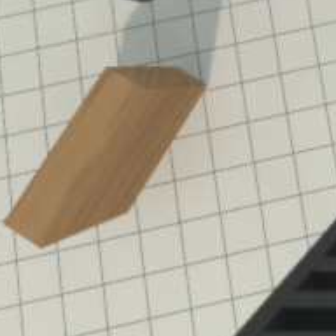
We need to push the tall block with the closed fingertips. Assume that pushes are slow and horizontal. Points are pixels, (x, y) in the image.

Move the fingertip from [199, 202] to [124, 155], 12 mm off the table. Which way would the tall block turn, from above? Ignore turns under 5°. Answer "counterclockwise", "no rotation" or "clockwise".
clockwise

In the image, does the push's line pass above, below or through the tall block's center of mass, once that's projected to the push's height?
Below it

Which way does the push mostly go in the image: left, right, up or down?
left
